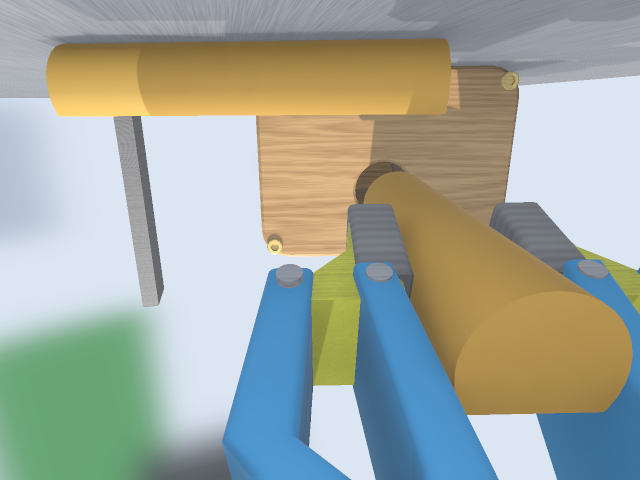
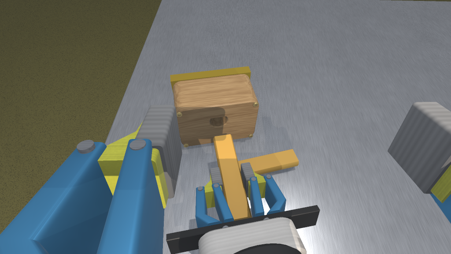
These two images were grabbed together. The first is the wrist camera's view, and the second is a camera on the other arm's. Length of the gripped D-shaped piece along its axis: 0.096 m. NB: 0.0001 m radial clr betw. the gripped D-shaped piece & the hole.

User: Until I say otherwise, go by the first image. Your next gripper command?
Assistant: It's lined up and straight, so guide it straight in.
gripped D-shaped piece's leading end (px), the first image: (395, 204)
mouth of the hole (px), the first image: (383, 190)
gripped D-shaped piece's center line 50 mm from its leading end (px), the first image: (437, 251)
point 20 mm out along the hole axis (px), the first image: (392, 200)
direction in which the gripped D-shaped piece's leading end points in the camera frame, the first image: [-0.02, -0.32, 0.95]
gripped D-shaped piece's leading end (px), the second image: (222, 138)
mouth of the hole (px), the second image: (218, 121)
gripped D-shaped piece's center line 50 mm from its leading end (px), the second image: (230, 176)
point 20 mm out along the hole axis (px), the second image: (221, 133)
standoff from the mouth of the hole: 27 mm
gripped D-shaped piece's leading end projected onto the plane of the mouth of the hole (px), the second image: (218, 121)
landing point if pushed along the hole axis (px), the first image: (383, 189)
